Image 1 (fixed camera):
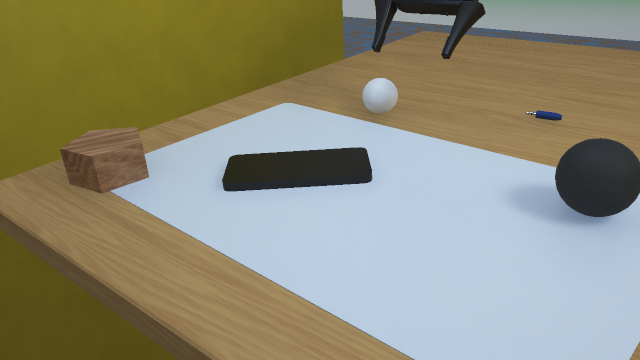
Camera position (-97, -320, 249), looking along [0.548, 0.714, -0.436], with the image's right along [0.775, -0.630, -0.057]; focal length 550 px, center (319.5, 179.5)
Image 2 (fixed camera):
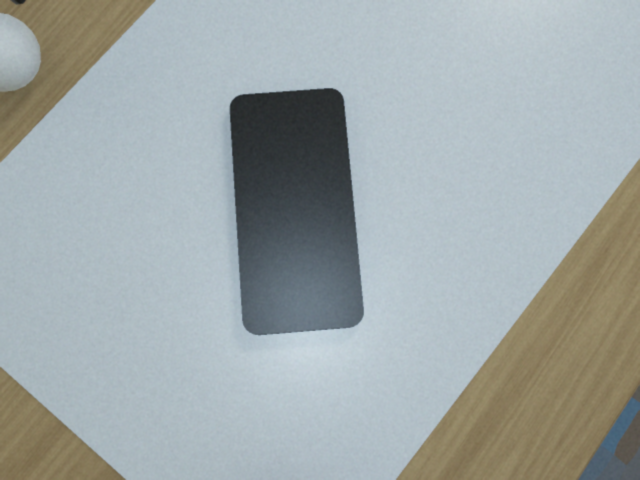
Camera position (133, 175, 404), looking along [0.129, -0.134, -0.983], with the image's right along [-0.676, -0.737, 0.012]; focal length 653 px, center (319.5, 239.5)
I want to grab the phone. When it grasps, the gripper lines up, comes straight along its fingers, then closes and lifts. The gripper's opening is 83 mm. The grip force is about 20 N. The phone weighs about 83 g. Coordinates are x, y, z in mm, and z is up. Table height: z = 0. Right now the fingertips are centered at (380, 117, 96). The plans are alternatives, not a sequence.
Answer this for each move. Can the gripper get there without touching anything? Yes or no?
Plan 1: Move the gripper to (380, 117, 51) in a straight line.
Yes
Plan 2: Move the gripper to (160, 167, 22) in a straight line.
Yes
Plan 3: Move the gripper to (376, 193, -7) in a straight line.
No
